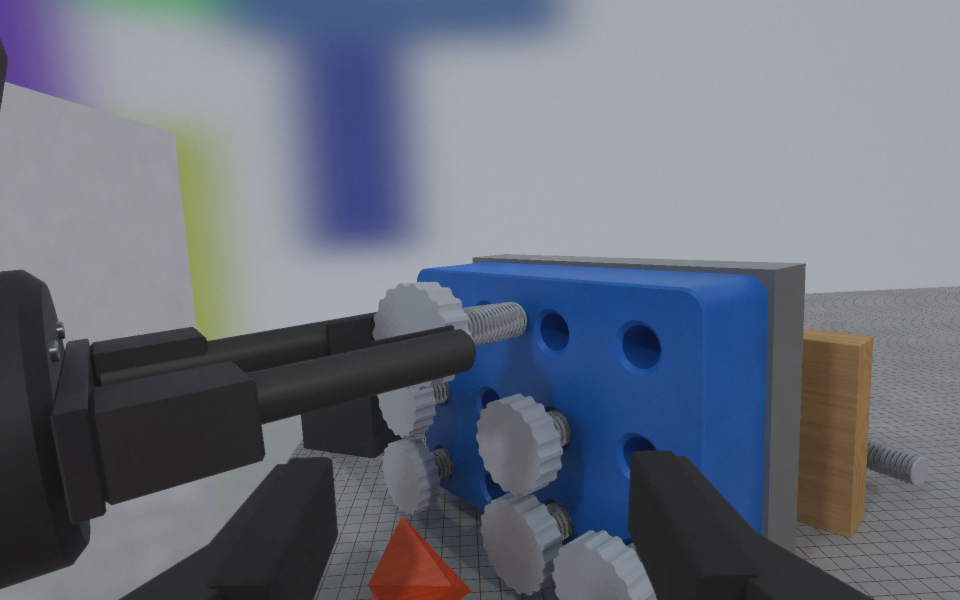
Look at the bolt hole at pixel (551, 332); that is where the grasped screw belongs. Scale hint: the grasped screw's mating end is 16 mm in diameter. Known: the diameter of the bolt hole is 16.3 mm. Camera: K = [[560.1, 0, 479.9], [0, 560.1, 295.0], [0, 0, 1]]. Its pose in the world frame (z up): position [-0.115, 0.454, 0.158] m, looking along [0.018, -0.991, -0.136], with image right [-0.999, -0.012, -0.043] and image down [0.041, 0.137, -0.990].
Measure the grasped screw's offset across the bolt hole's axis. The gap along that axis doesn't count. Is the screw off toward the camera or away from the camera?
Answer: away from the camera

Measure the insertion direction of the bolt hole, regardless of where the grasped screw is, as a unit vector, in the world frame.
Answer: [-0.76, -0.65, 0.00]

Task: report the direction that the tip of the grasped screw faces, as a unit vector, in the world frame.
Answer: [-0.62, -0.78, -0.07]

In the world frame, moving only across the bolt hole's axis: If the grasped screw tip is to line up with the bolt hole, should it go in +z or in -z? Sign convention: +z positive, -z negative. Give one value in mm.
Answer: -4.0

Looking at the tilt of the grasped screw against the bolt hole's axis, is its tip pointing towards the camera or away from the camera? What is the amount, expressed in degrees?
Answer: away, 12°

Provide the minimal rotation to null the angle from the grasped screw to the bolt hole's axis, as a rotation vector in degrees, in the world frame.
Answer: [-3, 3, -11]

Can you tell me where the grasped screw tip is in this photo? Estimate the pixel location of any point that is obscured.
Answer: x=513, y=319

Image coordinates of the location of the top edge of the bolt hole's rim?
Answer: x=547, y=313

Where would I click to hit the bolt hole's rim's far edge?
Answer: x=538, y=335

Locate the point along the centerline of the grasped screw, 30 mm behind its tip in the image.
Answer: x=469, y=326

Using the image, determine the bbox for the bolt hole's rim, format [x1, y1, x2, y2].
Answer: [537, 313, 565, 351]

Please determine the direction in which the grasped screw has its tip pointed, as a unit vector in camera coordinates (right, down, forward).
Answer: [0.63, -0.06, 0.77]

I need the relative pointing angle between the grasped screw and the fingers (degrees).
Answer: 17°

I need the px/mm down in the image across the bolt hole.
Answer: 2.4

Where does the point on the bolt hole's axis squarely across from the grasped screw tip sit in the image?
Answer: x=545, y=334

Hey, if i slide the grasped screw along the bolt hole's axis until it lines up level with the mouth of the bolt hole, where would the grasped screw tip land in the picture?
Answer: x=518, y=318
